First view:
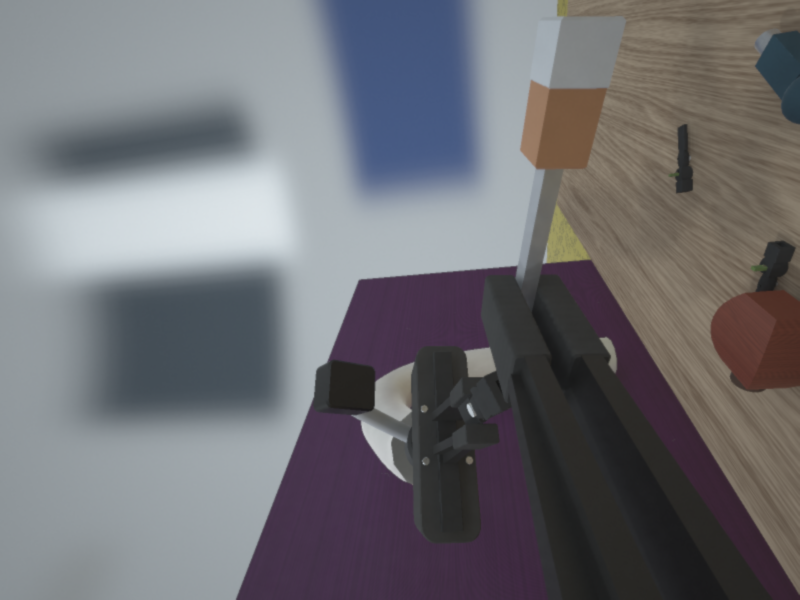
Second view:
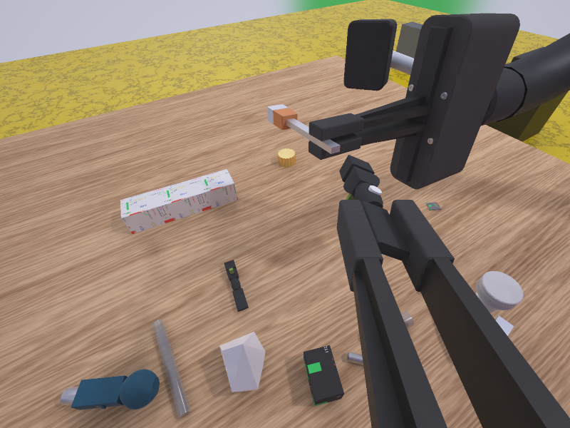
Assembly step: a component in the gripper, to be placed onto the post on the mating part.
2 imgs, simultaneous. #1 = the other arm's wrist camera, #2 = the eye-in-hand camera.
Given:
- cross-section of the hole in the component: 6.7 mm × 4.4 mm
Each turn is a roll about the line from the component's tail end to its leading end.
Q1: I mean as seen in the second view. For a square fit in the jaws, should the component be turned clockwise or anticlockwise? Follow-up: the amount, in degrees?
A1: anticlockwise, 23°

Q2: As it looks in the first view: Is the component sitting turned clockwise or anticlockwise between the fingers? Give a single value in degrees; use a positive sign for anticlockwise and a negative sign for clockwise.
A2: 23

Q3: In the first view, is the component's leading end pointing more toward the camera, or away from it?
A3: toward
